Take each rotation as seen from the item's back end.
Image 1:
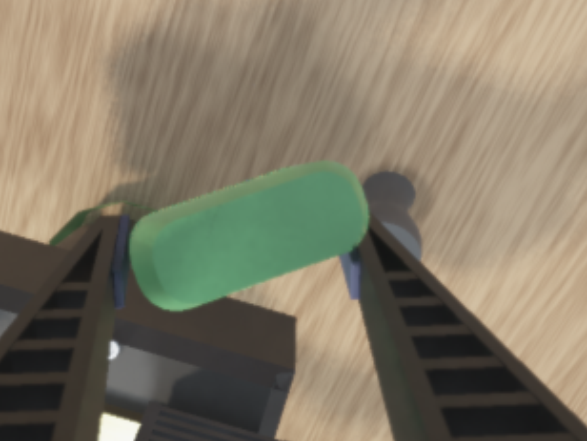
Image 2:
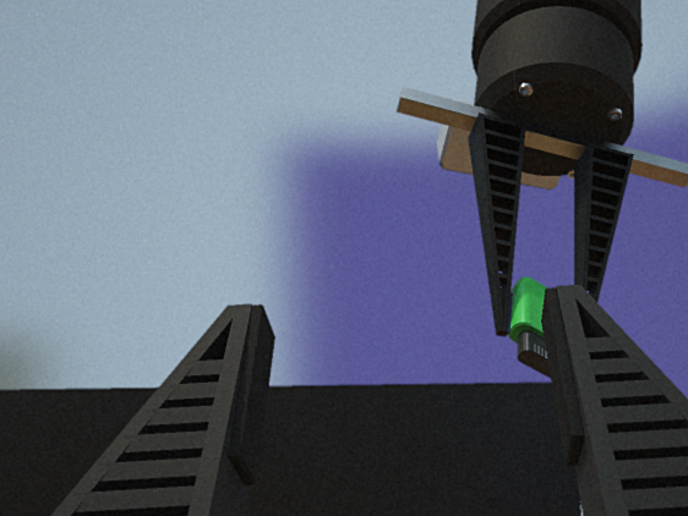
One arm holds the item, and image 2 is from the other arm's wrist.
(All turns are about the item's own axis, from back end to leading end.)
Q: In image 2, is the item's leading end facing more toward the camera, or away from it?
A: Toward

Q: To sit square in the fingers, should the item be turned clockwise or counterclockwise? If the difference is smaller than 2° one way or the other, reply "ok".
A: Clockwise

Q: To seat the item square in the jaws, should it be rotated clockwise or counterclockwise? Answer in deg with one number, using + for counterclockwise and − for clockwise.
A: -17
